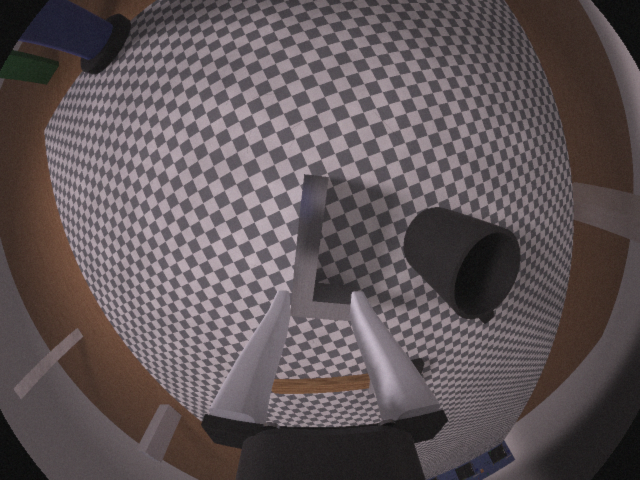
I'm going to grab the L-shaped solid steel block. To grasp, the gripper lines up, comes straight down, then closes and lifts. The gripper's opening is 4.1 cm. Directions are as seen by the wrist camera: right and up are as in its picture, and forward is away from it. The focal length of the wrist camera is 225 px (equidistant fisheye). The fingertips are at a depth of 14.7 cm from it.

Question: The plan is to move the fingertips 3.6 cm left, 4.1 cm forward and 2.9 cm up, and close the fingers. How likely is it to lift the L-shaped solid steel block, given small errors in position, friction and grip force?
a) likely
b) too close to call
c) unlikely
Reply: c

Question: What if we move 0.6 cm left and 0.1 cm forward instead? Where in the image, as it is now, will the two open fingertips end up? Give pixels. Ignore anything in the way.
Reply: (281, 303) and (341, 304)

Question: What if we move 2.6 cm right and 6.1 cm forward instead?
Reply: (326, 286) and (368, 286)

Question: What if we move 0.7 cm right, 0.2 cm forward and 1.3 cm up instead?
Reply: (301, 285) and (361, 286)

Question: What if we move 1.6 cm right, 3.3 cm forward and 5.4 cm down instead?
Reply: (315, 351) and (361, 350)

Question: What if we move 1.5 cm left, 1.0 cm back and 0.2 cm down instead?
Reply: (264, 310) and (328, 312)

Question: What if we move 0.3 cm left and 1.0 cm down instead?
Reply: (286, 317) and (345, 318)

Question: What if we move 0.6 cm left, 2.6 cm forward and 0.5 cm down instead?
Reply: (287, 301) and (338, 302)

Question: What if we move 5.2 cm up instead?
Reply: (289, 227) and (351, 228)
